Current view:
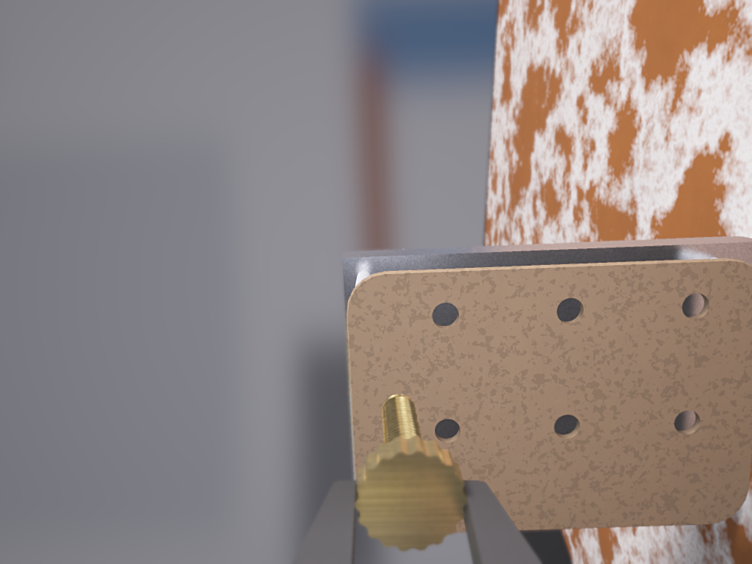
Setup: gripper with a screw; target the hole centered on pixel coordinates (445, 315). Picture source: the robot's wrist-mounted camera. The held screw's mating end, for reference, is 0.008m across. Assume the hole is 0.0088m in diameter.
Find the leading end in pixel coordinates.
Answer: [398, 408]
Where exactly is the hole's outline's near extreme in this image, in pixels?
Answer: [442, 303]
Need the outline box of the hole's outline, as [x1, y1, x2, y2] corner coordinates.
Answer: [432, 302, 458, 328]
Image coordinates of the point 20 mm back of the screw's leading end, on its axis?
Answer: [404, 452]
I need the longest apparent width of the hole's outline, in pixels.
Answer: 27
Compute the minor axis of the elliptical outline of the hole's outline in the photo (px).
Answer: 26
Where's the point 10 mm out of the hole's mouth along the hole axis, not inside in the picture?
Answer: [449, 323]
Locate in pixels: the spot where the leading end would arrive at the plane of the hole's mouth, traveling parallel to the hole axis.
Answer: [392, 340]
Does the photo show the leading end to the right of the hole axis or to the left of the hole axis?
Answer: Left
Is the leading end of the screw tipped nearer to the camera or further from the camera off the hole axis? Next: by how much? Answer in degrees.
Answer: 1 degree nearer
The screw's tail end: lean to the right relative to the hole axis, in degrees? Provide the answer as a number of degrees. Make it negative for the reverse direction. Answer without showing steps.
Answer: 1
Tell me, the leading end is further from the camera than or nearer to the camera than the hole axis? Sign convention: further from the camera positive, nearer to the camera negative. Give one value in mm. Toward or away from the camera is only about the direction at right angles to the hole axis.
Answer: 4
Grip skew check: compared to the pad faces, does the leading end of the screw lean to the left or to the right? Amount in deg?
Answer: 1 degree left
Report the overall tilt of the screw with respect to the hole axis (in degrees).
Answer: 2
